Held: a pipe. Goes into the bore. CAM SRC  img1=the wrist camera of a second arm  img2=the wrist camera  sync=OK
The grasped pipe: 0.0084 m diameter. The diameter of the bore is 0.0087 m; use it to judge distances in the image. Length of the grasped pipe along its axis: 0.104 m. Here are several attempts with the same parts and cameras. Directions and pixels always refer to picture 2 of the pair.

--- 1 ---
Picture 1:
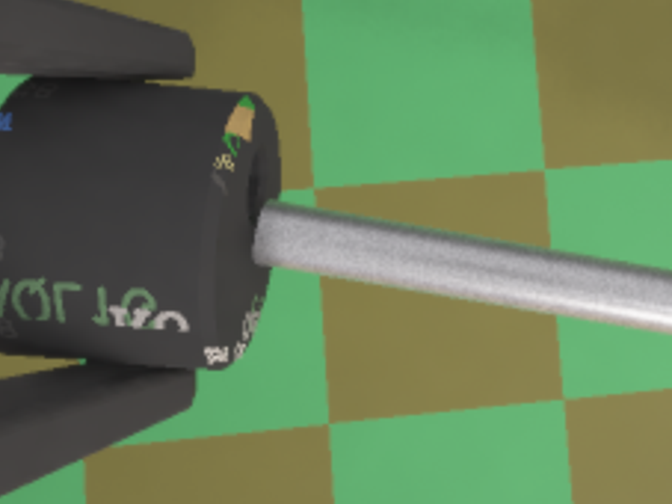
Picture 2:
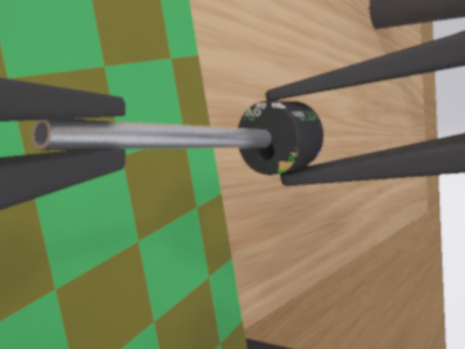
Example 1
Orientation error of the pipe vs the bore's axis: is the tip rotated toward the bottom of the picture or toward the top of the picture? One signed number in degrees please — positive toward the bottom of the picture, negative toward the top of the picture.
5
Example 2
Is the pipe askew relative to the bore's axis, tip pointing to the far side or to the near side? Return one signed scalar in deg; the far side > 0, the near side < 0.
1
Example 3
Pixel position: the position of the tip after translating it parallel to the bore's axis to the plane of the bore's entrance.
(265, 138)
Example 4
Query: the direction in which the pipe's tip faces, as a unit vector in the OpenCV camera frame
[0.45, 0.08, 0.89]

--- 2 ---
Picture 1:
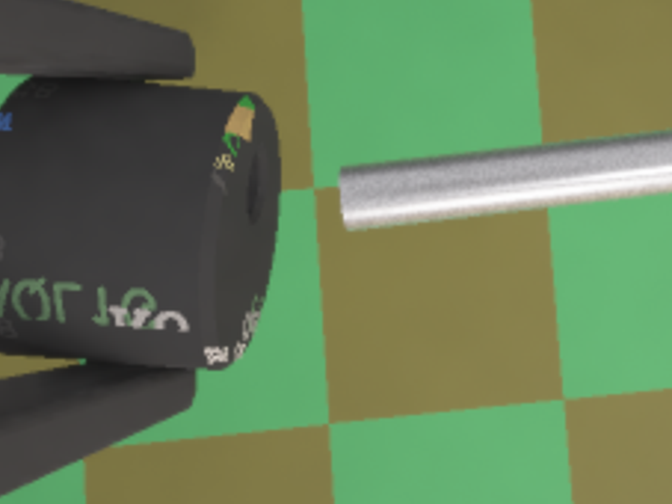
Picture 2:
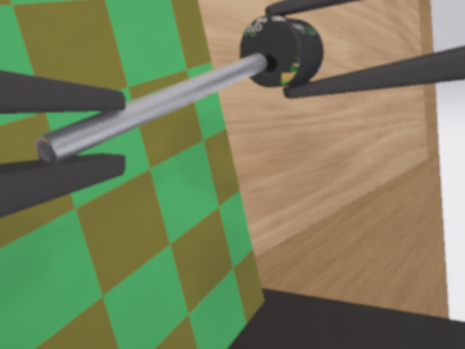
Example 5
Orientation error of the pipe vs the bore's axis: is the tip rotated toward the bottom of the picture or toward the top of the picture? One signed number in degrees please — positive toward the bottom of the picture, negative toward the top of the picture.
-12
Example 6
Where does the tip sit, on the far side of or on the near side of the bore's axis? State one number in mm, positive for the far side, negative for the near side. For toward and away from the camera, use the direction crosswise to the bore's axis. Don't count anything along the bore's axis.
-2.2
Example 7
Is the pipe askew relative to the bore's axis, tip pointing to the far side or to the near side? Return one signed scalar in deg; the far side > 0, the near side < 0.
1
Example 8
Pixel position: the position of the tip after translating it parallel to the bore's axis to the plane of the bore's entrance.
(271, 62)
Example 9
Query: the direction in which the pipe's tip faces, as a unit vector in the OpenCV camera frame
[0.43, -0.30, 0.85]

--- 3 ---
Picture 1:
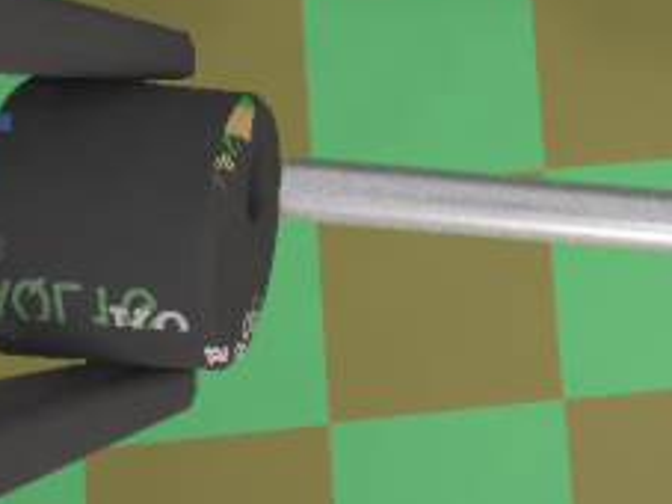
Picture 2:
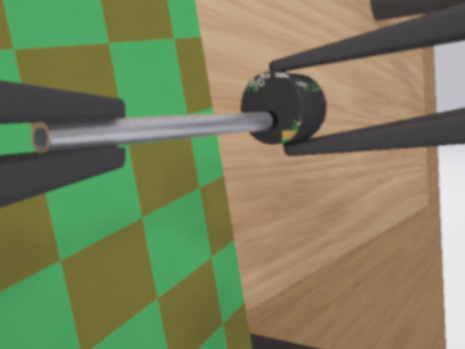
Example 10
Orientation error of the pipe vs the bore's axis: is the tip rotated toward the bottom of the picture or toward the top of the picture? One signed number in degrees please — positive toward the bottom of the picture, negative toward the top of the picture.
0
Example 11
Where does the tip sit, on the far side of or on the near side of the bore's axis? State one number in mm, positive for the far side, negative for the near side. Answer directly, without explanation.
0.0
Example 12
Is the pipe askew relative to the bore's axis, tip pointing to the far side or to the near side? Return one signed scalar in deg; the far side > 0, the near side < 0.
0
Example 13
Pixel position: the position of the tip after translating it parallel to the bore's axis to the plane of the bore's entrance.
(269, 120)
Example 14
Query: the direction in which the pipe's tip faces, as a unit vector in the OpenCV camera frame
[0.46, -0.01, 0.89]

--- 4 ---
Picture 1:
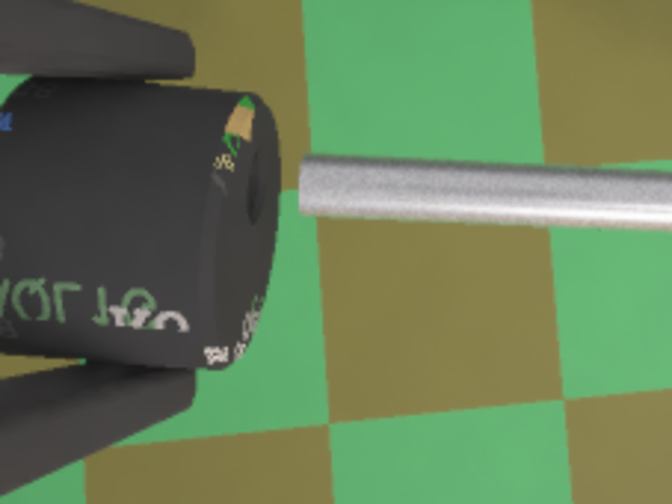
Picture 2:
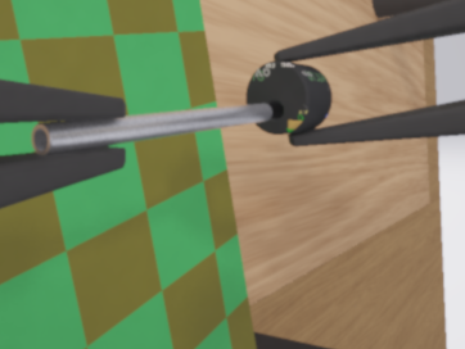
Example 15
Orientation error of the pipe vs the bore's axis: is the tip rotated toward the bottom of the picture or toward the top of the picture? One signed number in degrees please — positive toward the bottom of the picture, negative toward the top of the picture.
-2
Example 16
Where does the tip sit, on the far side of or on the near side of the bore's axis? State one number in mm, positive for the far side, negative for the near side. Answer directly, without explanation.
2.2
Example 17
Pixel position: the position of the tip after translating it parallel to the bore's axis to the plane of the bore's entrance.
(270, 112)
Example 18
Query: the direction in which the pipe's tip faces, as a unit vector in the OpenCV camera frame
[0.46, -0.05, 0.89]
